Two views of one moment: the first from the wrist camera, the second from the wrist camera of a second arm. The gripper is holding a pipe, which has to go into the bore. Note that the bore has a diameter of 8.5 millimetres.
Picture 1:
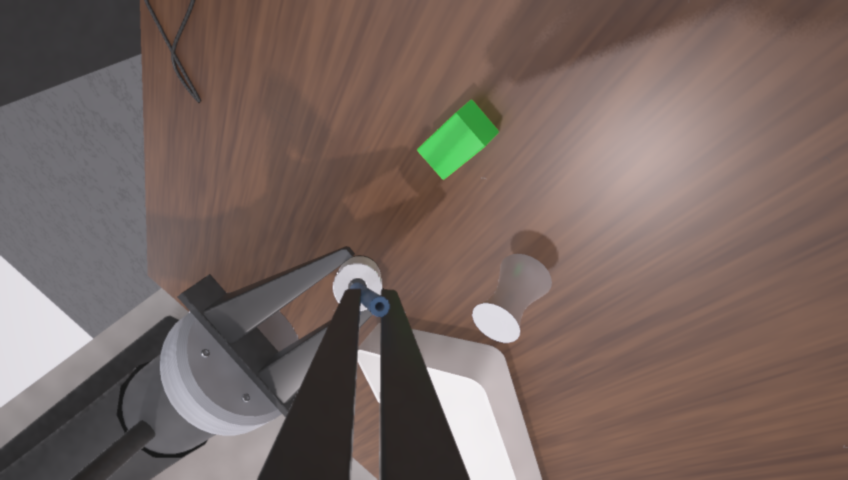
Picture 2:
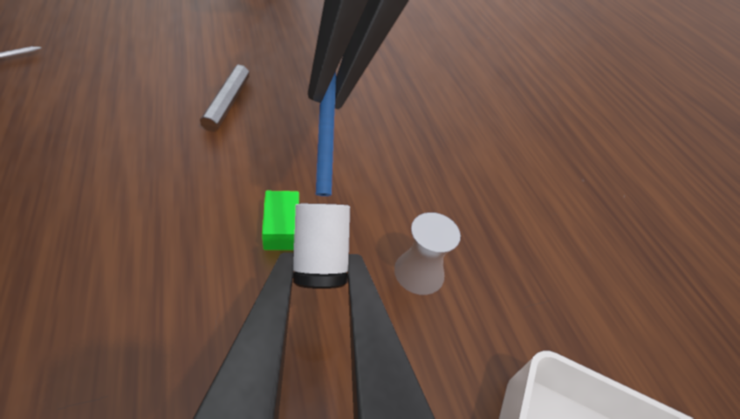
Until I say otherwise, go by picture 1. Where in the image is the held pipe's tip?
(357, 289)
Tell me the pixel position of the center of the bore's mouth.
(357, 287)
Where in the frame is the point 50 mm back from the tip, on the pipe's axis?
(373, 302)
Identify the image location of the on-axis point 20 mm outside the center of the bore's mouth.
(355, 296)
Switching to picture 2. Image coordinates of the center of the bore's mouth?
(322, 205)
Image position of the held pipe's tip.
(323, 194)
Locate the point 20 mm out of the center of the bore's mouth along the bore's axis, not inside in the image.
(324, 155)
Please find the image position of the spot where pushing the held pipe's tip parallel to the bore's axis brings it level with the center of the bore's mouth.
(323, 205)
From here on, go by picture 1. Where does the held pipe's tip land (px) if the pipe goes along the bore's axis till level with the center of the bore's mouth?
(357, 287)
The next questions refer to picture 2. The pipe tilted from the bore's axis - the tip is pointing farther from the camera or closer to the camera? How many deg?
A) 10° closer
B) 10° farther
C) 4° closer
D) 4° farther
A
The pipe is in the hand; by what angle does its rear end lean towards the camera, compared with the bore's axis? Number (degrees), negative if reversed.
-10
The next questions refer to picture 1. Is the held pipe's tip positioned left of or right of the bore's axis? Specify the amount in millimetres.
0.0 mm
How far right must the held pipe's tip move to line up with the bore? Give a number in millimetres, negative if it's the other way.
0.0
